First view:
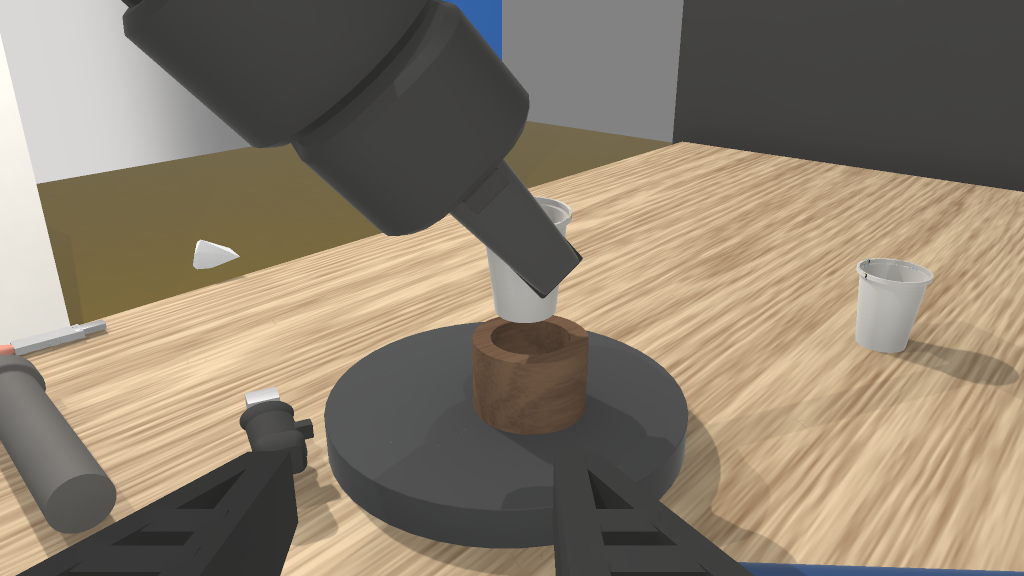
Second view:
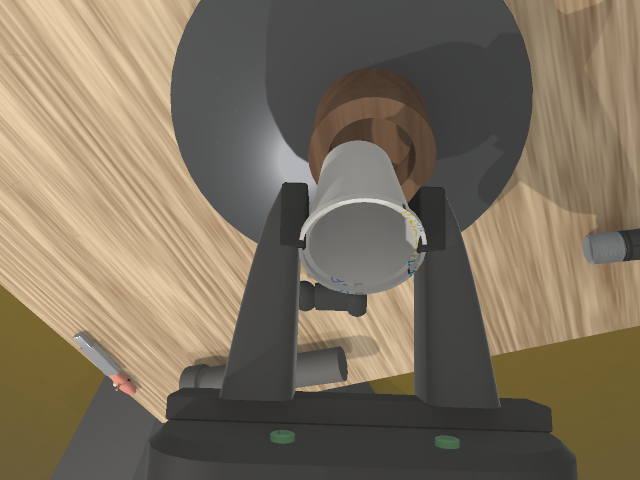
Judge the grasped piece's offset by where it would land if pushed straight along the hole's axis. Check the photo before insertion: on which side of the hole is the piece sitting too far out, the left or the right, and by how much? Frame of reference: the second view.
The left, 5 mm

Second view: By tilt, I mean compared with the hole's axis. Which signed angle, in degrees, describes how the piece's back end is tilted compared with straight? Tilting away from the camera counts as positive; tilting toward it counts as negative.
+2°

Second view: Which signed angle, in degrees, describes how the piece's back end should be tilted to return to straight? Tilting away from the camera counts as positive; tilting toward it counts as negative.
-2°

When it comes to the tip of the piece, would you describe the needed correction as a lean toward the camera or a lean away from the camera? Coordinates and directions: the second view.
Away

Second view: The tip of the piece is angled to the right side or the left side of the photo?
It is angled to the left side.

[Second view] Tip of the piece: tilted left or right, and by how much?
Left by 3°

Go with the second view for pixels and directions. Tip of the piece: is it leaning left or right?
Left.
